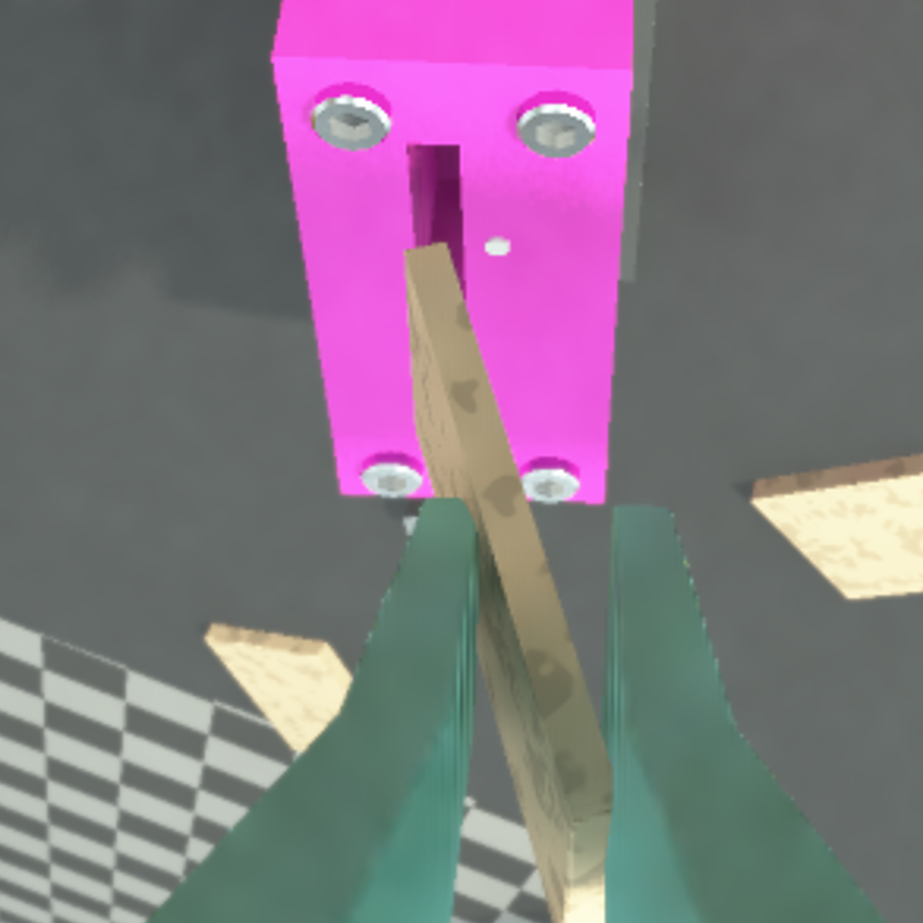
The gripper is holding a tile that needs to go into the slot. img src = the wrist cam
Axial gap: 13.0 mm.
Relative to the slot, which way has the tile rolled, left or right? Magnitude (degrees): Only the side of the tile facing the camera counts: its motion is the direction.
1 degree right

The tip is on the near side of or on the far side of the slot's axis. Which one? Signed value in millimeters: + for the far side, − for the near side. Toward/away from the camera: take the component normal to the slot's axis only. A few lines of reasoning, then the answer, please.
Tip at (429, 339), slot at (438, 242)
Gap along the axis ≈ 13.0 mm
Pushed straight in, it lands at (442, 208)
Its miss has a component of 34.0 px to the near side
Scale that way ≈ 7.56 px/mm
Offset = 34.0 / 7.56 = 4.5 mm
Final answer: -4.5

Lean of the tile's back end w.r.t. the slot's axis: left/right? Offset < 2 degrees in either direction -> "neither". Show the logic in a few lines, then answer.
Tip at (429, 339)
30 mm back along its center line: (534, 697)
If it were straight, that would be at (390, 715)
The difference has a component of 141.9 px right
At about 15.2 px/mm, that's 141.9 / 15.2 = 9.3 mm
Its back end leans asin(9.3 / 30) = 18° that way, so its tip points left
Final answer: Right
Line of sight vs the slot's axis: 52 degrees
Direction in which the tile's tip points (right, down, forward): [-0.30, -0.74, 0.60]
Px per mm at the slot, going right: 12.1
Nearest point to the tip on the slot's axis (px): (425, 372)
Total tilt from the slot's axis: 18 degrees
